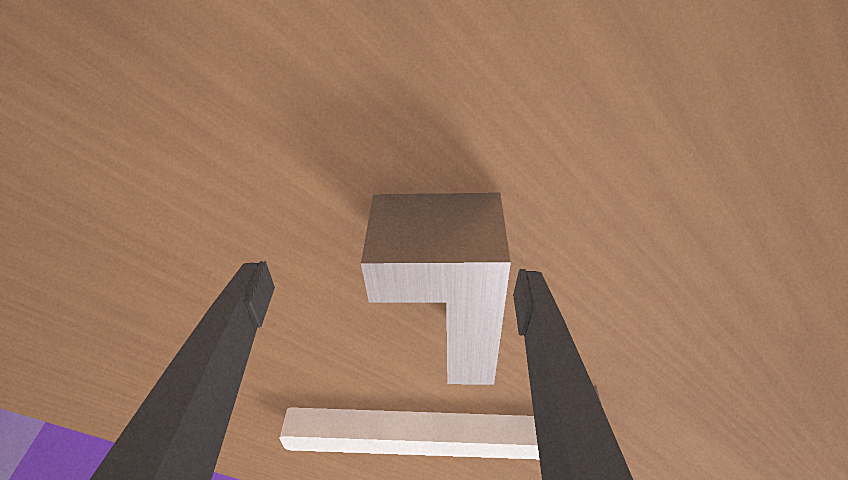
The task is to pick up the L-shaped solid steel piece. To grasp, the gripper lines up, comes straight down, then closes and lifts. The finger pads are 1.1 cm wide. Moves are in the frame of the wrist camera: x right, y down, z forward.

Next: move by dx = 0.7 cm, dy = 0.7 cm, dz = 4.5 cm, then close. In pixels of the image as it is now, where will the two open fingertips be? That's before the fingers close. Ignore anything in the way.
(331, 283) and (510, 288)

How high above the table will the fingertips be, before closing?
1.8 cm

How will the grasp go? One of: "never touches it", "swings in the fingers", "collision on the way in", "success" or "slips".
success

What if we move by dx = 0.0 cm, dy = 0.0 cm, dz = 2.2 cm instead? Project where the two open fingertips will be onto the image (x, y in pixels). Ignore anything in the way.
(294, 268) and (501, 274)

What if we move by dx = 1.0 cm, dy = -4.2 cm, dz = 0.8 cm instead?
(315, 127) and (544, 133)

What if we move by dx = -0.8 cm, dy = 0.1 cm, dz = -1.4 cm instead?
(218, 281) and (493, 289)
